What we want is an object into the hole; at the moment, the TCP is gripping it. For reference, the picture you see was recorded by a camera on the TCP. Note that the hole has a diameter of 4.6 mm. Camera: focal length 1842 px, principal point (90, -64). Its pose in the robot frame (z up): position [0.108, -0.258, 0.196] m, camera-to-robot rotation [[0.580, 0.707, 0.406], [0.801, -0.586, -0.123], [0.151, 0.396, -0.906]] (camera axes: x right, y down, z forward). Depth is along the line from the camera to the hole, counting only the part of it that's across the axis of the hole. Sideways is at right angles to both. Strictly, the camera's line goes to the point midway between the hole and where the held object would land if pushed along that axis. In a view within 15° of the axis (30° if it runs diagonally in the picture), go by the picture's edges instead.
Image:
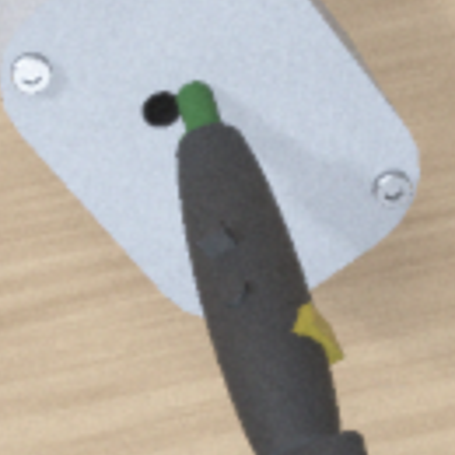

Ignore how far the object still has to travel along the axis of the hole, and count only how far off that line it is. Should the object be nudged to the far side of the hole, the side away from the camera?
Yes

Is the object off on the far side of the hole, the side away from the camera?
No

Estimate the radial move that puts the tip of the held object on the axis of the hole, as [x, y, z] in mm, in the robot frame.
[-0.4, -4.0, 0.0]

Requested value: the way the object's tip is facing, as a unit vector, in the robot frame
[-0.21, 0.14, -0.97]

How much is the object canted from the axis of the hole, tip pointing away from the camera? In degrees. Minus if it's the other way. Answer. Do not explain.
-14

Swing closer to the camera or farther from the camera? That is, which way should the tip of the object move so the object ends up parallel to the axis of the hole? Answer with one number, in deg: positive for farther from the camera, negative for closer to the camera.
14

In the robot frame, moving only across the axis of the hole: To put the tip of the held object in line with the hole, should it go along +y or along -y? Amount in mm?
-y, 4.0 mm

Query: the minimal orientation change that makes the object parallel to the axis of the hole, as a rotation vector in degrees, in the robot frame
[-8, -12, 0]

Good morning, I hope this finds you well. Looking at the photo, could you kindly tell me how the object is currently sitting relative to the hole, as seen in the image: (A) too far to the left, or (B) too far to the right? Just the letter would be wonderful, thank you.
B

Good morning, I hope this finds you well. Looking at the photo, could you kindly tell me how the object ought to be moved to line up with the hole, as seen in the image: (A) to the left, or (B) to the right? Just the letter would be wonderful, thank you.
A
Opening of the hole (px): (162, 109)
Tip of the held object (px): (194, 94)
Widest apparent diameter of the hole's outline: 42 px
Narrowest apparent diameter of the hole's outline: 36 px
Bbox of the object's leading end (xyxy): [176, 80, 212, 107]
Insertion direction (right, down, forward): [-0.15, -0.40, 0.91]
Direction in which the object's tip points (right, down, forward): [-0.16, -0.61, 0.78]

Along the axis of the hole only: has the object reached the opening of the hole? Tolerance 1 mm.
Yes
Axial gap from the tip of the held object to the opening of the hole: 0.6 mm
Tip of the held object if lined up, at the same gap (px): (163, 112)
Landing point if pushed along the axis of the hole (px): (193, 91)
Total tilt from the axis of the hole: 14°
